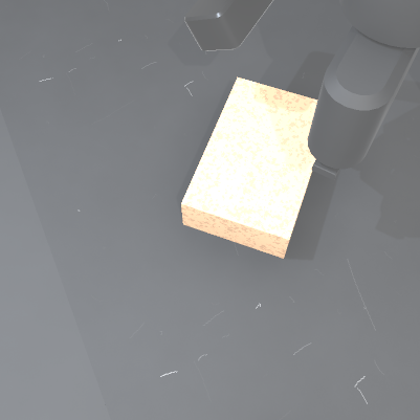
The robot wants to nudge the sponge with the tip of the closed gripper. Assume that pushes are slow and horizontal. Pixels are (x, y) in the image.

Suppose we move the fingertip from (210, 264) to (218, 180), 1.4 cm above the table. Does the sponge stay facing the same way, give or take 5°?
No
